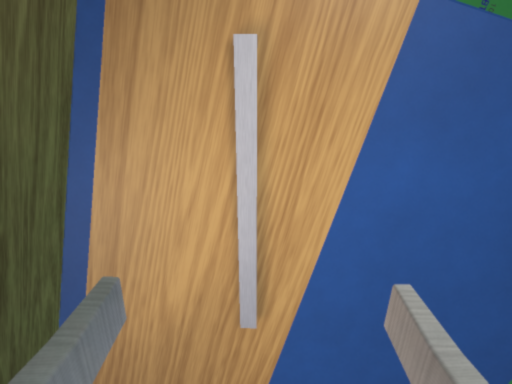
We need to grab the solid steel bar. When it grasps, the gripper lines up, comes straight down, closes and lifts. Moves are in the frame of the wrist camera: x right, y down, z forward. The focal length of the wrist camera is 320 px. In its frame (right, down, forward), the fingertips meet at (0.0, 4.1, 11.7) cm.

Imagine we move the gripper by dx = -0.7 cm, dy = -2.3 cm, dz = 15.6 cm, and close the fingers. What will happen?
The fingers miss it, and close on air.
